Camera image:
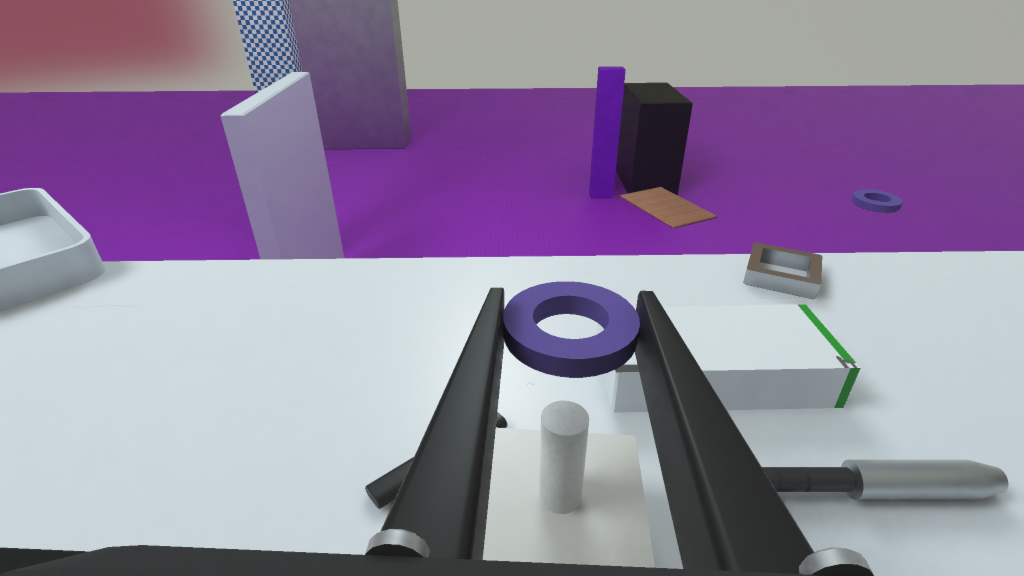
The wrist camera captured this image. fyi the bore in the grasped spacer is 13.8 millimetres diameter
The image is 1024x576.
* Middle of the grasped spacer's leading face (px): (569, 335)
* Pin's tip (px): (565, 417)
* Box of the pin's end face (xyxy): [541, 400, 589, 435]
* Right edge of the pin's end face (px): (589, 419)
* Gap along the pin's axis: 19.5 mm
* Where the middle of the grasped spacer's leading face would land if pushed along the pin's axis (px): (564, 411)

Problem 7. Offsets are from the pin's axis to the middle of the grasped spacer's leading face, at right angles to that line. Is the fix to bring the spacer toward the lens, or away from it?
Toward the lens, 1.6 mm.

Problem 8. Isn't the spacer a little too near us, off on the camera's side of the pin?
No
